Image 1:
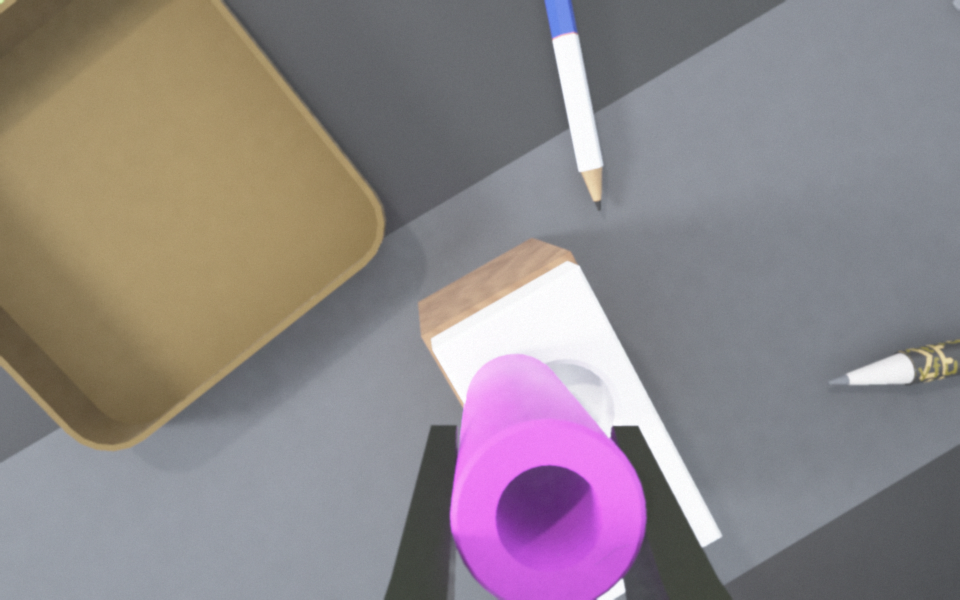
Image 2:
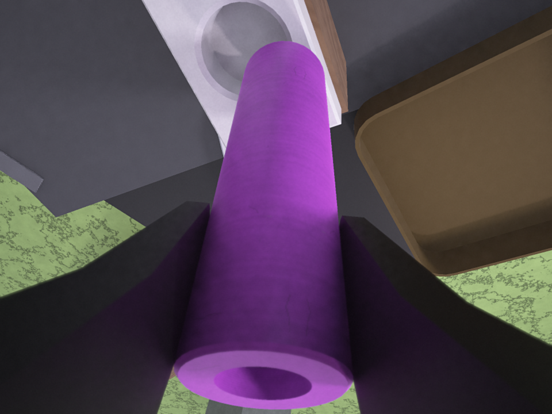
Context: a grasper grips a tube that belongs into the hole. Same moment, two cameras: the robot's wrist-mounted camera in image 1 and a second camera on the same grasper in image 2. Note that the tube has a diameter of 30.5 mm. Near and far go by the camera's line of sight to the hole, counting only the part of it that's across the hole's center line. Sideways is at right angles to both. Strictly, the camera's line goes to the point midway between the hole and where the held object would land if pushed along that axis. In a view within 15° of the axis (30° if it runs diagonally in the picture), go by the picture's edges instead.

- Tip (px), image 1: (514, 402)
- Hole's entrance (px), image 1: (564, 417)
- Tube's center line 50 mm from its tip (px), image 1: (525, 438)
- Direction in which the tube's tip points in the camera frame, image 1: [0.00, -0.02, 1.00]
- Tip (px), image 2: (284, 82)
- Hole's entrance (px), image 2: (243, 54)
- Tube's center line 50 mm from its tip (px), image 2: (278, 168)
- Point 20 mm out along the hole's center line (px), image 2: (231, 70)
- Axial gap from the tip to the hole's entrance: 5 mm
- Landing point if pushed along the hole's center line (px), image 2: (285, 78)
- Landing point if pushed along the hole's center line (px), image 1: (512, 398)
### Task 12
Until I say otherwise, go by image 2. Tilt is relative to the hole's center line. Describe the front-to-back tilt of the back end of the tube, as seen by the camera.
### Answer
Leaning away from the camera
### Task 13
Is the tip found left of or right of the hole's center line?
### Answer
Right
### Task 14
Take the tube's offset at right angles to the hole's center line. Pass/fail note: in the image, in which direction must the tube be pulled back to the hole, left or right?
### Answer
Left
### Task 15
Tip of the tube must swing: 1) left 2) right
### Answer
2
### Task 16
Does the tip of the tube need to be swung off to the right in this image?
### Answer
Yes.
